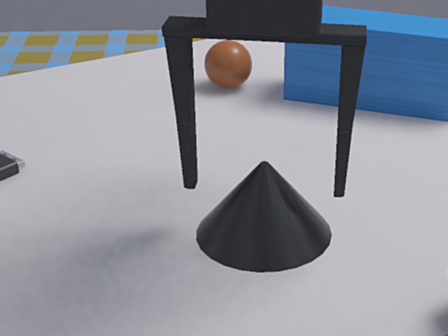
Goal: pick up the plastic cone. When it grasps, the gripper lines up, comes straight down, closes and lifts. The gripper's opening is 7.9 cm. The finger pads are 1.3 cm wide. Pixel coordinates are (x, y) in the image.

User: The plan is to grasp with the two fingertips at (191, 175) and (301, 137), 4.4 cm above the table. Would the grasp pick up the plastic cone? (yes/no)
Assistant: no
